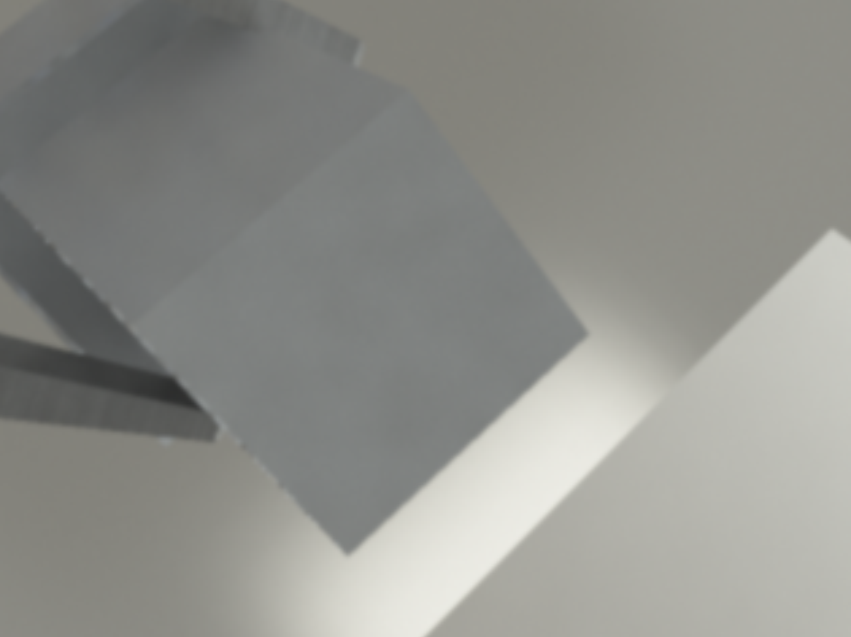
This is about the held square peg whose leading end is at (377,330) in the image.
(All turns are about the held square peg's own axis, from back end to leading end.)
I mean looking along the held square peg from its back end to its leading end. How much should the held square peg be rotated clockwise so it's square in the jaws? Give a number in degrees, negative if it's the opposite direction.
31
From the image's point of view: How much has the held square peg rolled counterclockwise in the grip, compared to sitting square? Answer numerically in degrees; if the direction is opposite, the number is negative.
-31
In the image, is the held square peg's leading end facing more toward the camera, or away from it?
Toward
